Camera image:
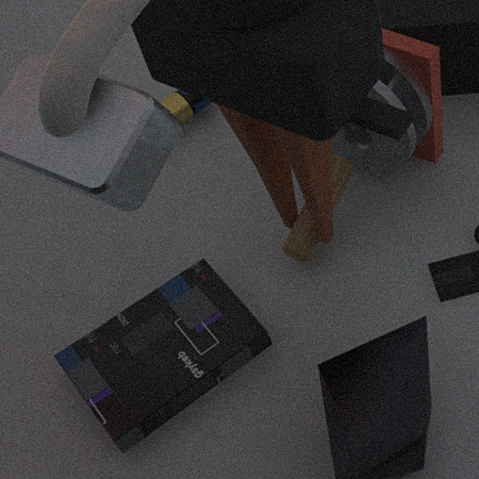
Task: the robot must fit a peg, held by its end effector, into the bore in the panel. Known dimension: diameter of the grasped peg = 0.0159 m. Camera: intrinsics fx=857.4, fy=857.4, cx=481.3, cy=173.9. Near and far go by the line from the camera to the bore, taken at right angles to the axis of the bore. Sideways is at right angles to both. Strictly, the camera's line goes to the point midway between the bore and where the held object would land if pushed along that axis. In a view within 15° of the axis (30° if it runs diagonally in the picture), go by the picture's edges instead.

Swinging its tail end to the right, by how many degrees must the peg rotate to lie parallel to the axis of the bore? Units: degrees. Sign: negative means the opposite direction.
-10

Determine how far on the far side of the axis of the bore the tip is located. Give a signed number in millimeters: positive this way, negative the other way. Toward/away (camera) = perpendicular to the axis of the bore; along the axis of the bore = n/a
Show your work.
Tip at x=343, y=160, bore at x=355, y=134
Gap along the axis ≈ 13.7 mm
Pushed straight in, it lands at x=356, y=143
Its miss has a component of 6.6 px further from the camera
Scale that way ≈ 0.97 px/mm
Offset = 6.6 / 0.97 = 6.8 mm
So: +6.8

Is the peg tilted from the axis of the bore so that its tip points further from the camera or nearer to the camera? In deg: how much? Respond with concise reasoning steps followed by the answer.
If it were straight, the peg would be seen about 59° from end-on
It's seen about 76° from end-on
Its tail end leans 76 - 59 = 17° further from the camera, so its tip points nearer to the camera
So: 17° nearer

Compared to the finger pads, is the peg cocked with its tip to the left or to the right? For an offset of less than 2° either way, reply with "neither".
neither

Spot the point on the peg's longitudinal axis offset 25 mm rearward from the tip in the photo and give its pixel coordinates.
x=323, y=199

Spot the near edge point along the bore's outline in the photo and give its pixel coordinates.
x=361, y=127

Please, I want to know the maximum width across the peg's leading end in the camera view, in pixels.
22

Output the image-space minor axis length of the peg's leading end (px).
5

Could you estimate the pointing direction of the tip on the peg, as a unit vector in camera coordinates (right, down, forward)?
[0.39, -0.87, 0.30]

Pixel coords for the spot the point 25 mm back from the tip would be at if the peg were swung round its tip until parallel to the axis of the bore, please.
x=319, y=192

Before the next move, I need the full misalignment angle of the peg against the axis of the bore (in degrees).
19
